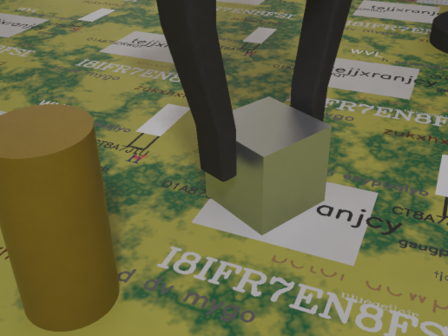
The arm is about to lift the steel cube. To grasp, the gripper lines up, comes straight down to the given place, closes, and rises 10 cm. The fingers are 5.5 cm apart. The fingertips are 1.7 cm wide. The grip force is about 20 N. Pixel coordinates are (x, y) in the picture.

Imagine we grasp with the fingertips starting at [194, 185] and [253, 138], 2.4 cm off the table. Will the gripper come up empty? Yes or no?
Yes
